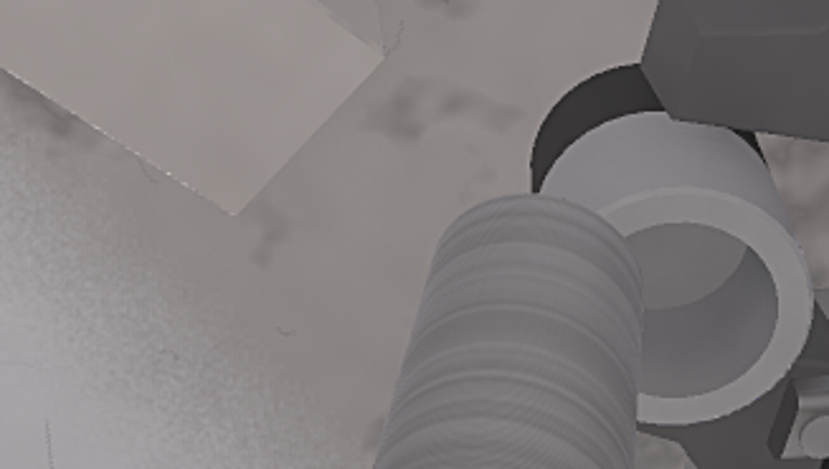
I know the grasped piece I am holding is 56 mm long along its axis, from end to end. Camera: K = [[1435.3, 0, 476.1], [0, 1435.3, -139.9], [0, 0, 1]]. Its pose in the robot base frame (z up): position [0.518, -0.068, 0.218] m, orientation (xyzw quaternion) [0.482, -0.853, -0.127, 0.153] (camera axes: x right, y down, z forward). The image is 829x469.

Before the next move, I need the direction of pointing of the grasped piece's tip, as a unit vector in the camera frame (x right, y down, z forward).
[0.15, -0.36, 0.92]
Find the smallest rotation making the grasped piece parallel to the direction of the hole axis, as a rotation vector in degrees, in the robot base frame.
[9, 0, -1]
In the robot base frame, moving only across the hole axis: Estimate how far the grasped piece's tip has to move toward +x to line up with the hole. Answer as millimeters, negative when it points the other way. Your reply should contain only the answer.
-11.2
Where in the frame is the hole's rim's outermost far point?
[689, 397]
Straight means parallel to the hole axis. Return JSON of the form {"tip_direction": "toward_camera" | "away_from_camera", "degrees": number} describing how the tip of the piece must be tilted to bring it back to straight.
{"tip_direction": "away_from_camera", "degrees": 3}
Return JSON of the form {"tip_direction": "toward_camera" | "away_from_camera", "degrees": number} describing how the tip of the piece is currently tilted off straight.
{"tip_direction": "toward_camera", "degrees": 3}
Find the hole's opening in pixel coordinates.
[677, 312]
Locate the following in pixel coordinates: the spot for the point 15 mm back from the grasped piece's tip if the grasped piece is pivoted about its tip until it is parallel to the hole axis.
[549, 402]
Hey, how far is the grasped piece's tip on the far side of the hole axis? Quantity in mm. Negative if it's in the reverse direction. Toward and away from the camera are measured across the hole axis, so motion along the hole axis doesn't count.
-8.5
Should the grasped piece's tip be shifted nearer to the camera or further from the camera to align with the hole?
Further
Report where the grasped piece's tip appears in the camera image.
[539, 267]
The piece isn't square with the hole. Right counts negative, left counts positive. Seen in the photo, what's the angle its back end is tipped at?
9°
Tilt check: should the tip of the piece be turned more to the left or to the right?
left
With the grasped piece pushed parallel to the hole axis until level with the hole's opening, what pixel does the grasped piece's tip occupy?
[536, 231]
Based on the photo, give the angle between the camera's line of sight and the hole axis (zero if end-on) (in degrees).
35°
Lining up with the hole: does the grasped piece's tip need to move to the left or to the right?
Right
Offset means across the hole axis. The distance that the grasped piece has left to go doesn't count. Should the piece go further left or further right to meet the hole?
right
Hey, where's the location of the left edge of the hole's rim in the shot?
[577, 325]
